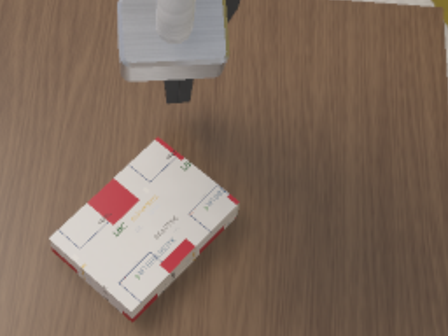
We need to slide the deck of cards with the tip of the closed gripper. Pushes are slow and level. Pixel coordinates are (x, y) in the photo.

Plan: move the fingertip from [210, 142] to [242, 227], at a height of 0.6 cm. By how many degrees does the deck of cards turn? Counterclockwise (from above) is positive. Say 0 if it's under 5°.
-19
